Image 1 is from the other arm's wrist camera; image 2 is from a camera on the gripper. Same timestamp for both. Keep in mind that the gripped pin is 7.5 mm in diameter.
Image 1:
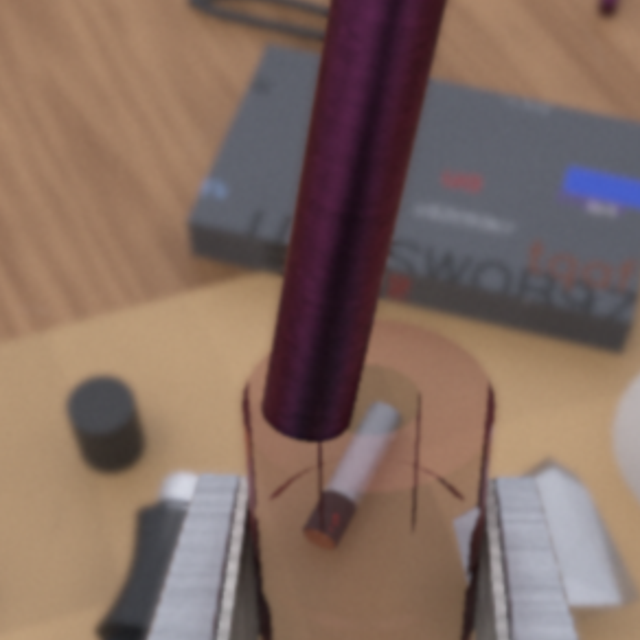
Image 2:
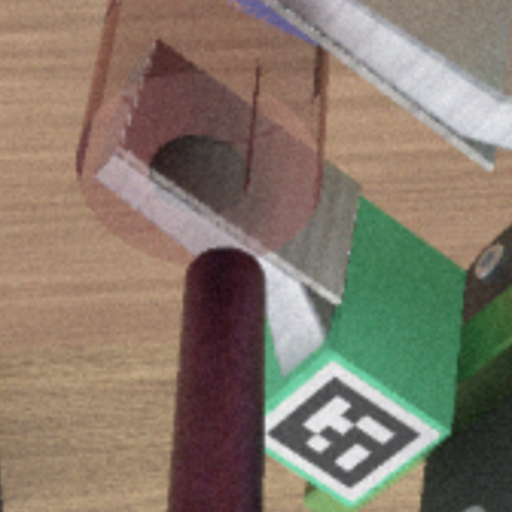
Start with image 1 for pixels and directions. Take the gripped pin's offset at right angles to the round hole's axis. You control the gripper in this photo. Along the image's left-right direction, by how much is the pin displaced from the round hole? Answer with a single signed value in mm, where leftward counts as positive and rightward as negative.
+5.3 mm
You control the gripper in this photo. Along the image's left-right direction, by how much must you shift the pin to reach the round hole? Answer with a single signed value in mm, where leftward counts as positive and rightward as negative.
-5.3 mm
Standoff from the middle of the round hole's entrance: 5.0 mm
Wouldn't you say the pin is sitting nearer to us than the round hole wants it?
Yes
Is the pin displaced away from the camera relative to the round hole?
No
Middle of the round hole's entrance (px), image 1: (368, 399)
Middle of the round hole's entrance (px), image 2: (199, 174)
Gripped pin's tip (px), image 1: (306, 411)
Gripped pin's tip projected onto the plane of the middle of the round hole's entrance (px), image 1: (308, 455)
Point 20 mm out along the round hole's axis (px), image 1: (371, 209)
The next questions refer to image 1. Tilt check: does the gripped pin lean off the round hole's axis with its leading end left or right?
Left
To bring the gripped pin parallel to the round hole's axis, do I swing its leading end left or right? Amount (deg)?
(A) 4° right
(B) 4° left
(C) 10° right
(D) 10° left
C
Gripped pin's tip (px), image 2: (225, 281)
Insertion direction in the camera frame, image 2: [0.07, -0.72, 0.69]
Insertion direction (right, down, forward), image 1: [-0.02, 0.74, 0.67]
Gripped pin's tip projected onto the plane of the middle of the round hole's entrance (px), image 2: (229, 244)
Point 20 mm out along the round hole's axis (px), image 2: (179, 330)
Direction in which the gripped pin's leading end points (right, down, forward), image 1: [-0.19, 0.77, 0.61]
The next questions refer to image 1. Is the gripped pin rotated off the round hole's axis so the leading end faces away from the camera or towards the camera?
Towards
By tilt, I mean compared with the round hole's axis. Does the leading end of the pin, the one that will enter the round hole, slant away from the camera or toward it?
toward
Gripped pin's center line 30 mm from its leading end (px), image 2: (216, 491)
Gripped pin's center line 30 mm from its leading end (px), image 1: (374, 71)
